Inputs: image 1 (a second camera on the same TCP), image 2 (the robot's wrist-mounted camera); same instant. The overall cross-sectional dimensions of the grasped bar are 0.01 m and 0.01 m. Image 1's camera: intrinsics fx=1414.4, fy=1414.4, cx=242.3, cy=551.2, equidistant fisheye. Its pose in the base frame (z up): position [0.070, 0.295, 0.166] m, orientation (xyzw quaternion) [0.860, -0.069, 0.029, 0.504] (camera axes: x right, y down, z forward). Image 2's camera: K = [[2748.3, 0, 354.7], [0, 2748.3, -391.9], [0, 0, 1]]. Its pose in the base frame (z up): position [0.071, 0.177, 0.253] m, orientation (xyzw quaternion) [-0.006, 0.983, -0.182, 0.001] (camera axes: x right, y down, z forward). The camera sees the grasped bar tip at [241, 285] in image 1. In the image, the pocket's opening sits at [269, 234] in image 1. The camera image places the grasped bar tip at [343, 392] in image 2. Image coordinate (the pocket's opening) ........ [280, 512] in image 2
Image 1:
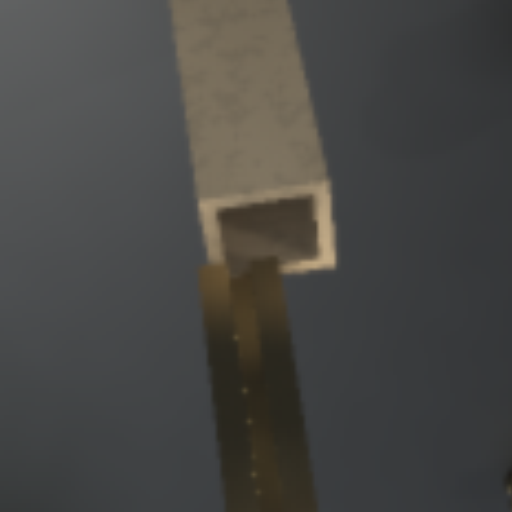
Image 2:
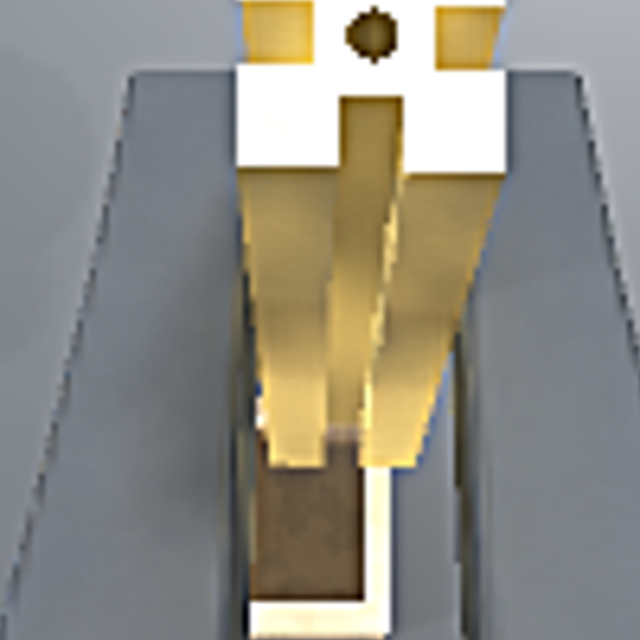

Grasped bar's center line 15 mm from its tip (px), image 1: [254, 384]
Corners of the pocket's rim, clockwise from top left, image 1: [215, 209], [314, 194], [320, 258], [226, 273]
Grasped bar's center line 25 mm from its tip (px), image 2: [347, 338]
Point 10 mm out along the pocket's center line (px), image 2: [276, 504]
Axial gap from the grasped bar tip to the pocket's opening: 1 mm
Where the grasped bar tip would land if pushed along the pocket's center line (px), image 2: [343, 393]
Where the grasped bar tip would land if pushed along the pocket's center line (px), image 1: [240, 281]
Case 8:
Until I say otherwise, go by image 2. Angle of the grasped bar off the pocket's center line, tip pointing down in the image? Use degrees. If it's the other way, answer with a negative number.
2
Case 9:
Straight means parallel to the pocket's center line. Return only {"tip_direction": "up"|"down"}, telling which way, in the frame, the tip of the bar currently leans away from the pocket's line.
{"tip_direction": "down"}
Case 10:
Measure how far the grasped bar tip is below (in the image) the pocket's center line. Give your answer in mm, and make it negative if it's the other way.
-8
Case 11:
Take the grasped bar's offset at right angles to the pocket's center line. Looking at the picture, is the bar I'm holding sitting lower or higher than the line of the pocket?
higher
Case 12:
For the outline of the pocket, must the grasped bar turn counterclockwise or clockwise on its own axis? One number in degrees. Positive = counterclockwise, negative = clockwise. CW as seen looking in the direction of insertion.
1
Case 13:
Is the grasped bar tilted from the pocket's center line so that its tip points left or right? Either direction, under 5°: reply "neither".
neither
